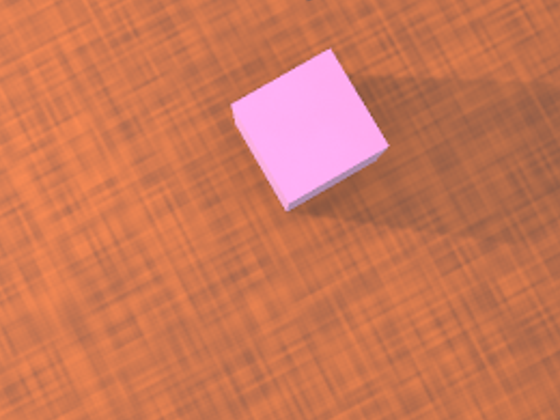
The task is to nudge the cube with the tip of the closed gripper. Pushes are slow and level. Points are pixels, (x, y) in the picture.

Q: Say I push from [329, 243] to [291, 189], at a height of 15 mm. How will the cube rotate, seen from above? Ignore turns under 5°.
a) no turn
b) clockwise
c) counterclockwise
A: b

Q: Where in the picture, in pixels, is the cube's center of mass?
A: [307, 134]

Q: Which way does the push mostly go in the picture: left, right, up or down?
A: up
